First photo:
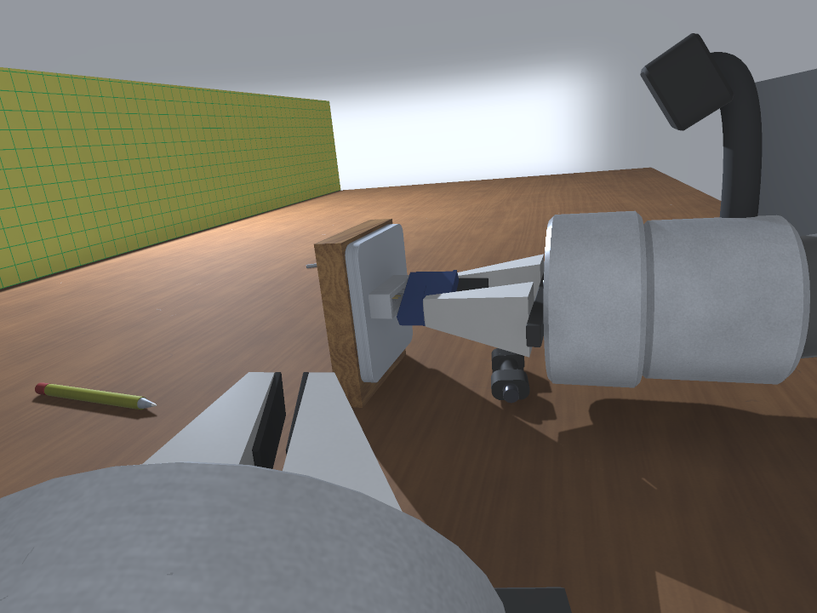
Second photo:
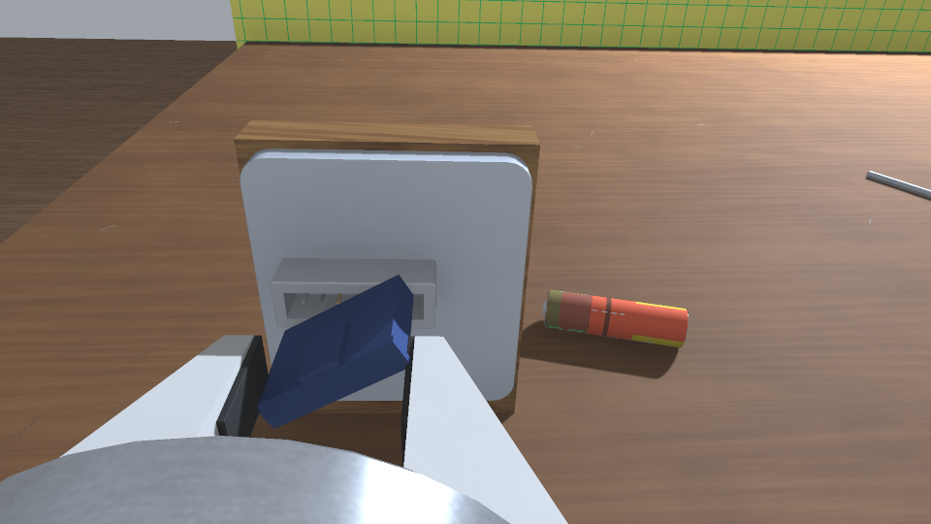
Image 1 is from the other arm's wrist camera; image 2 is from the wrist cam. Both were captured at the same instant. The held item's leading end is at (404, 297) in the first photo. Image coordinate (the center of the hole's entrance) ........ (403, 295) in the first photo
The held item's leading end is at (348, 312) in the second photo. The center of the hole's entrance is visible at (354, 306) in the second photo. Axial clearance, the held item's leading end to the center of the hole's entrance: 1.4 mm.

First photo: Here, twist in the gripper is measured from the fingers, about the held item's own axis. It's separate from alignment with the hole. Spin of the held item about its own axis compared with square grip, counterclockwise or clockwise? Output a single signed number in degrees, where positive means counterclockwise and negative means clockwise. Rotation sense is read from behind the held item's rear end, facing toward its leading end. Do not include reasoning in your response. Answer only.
30
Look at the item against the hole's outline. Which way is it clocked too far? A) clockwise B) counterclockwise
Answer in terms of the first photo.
B
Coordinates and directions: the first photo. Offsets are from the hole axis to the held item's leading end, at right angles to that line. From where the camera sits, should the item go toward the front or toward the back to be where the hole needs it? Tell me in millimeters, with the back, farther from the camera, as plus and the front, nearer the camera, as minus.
+1.1 mm
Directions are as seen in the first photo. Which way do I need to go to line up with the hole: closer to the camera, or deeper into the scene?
Deeper into the scene.
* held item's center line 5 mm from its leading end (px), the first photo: (413, 297)
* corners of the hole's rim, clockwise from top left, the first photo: (391, 298), (411, 280), (413, 293), (393, 312)
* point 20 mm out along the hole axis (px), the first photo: (439, 295)
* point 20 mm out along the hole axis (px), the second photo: (342, 360)
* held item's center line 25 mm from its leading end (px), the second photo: (331, 383)
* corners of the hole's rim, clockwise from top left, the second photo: (283, 293), (423, 294), (423, 319), (287, 318)
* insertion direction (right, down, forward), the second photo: [-0.03, -0.51, 0.86]
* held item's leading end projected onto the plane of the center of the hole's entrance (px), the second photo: (349, 309)
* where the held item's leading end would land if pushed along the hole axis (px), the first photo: (402, 297)
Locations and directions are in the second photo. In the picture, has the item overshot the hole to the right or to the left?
It has overshot to the left.
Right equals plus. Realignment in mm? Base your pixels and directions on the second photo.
1.1 mm
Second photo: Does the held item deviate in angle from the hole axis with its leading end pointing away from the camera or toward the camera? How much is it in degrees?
0°
